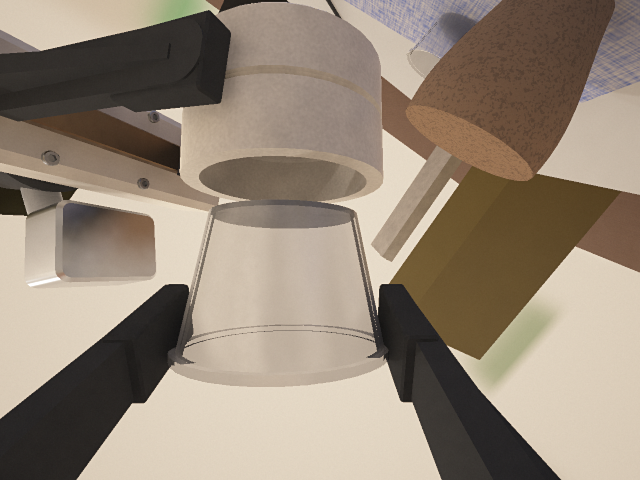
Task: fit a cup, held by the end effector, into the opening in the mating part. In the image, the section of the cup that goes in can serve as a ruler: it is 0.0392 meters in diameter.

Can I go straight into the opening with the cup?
Yes. It's lined up and straight, so slide it straight in.
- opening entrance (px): [285, 185]
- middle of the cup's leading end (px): [284, 215]
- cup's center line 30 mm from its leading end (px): [283, 328]
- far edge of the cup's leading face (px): [284, 226]
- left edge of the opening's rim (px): [201, 182]
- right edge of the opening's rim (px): [363, 187]
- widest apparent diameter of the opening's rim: 167 px
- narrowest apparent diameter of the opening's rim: 46 px
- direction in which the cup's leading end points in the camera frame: [0.00, -0.99, 0.10]
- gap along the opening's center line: 8 mm
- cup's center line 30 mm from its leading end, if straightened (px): [283, 328]
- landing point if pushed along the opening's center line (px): [285, 185]
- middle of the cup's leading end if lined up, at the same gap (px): [284, 215]
